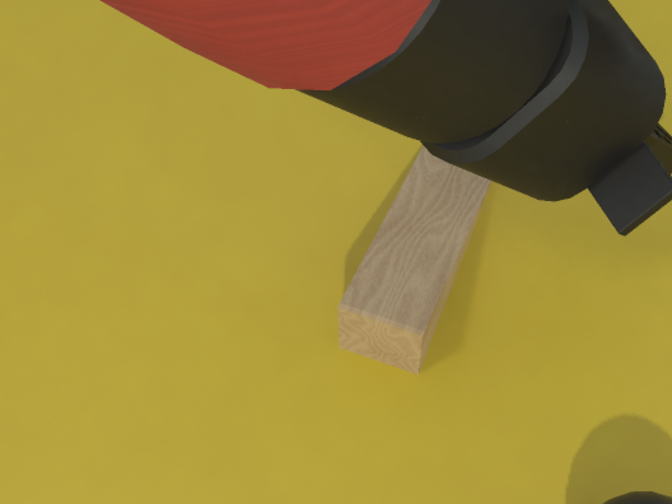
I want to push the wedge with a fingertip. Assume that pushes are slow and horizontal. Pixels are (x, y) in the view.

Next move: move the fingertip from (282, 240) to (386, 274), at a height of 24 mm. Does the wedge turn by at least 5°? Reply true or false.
true
